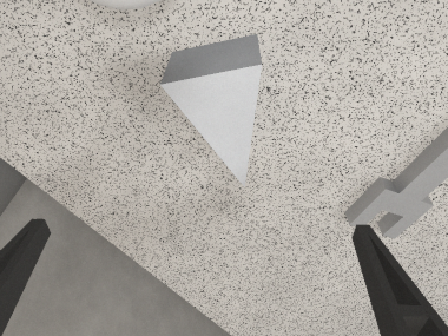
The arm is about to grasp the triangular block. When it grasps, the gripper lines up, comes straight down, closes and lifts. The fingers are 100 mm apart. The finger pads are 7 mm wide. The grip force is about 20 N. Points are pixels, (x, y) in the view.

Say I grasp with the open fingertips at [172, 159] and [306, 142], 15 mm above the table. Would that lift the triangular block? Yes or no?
Yes
